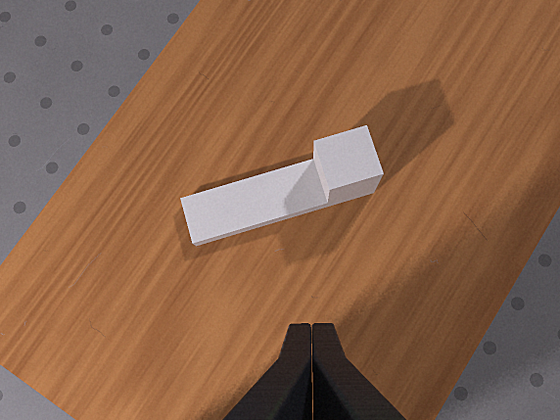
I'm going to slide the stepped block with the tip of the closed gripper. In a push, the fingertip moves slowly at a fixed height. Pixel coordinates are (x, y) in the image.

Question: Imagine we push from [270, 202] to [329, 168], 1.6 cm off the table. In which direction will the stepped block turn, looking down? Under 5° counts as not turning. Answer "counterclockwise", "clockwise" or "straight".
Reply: straight
